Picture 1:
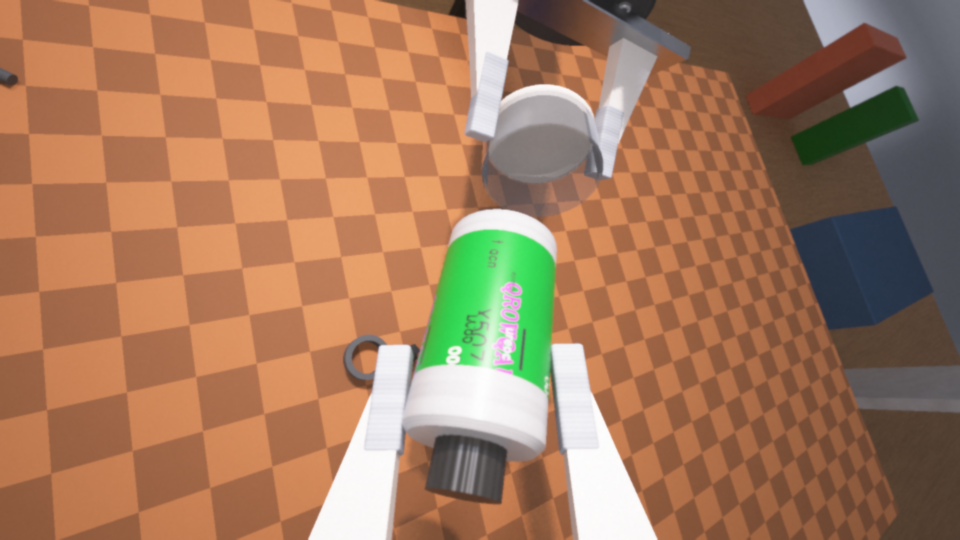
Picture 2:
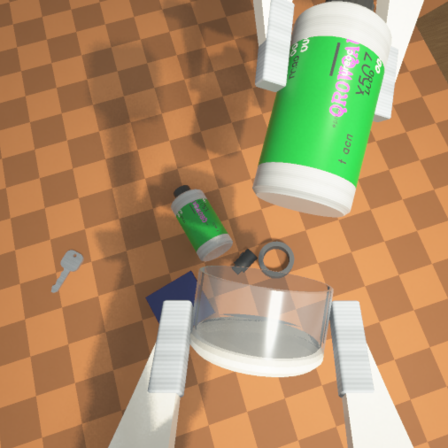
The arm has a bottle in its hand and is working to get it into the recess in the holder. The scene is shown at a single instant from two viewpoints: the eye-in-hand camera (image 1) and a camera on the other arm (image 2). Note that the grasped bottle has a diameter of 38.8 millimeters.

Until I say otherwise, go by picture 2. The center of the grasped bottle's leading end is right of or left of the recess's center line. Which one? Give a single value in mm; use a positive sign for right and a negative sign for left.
8.2
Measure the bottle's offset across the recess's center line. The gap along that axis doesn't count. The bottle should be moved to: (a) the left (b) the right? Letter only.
a
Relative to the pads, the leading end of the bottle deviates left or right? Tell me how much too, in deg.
left, 9.4°
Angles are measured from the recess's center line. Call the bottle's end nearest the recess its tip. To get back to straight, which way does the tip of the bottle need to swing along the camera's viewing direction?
Away from the camera
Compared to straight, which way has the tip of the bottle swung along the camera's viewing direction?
Toward the camera
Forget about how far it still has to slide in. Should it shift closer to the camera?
Yes
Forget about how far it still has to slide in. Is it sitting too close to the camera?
No
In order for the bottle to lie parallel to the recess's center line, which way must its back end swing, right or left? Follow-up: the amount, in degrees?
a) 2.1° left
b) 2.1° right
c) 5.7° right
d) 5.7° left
d
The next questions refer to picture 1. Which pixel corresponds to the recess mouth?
(541, 176)
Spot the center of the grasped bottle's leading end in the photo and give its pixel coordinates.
(503, 243)
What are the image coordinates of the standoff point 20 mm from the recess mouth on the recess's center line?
(544, 213)
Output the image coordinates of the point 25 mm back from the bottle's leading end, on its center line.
(494, 300)
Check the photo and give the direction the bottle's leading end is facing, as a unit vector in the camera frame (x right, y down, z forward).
[0.16, -0.80, 0.58]
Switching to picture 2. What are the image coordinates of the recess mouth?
(266, 277)
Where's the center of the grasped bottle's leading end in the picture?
(299, 205)
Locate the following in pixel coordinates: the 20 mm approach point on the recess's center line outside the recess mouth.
(274, 220)
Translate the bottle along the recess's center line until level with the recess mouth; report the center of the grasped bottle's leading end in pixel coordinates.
(288, 275)
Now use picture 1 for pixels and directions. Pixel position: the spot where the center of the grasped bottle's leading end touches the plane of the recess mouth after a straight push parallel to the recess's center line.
(503, 191)
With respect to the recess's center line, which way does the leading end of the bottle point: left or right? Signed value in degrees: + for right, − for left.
6.7
